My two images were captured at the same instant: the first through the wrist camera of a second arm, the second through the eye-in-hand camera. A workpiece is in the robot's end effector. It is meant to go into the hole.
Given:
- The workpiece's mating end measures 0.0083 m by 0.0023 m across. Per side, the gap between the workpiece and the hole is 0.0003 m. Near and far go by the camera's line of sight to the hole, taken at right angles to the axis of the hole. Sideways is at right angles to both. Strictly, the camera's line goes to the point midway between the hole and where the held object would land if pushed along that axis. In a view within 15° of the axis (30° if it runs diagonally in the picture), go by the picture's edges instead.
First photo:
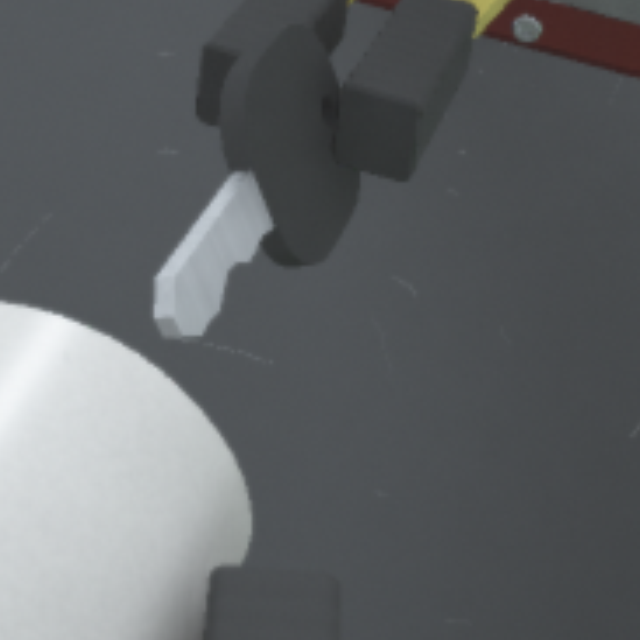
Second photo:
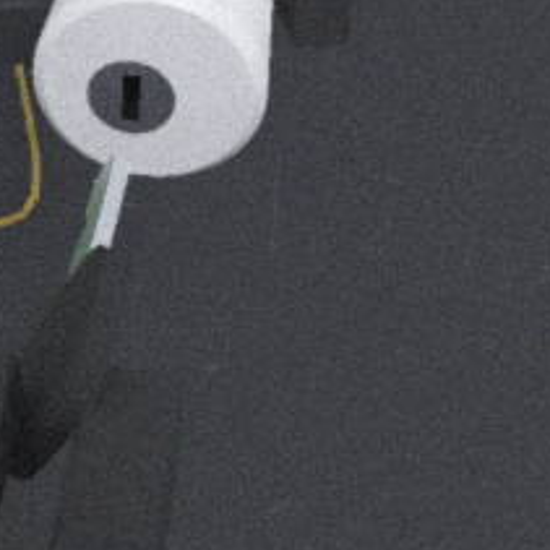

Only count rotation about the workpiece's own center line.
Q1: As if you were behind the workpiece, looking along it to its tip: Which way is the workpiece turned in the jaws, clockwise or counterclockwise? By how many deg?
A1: clockwise, 27°

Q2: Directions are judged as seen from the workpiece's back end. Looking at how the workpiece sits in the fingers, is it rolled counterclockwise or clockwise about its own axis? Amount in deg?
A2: clockwise, 27°

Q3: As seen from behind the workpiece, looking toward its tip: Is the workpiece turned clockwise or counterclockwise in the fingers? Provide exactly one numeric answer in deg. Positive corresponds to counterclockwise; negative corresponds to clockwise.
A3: -27

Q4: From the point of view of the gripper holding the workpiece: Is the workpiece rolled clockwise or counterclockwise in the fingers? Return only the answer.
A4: clockwise
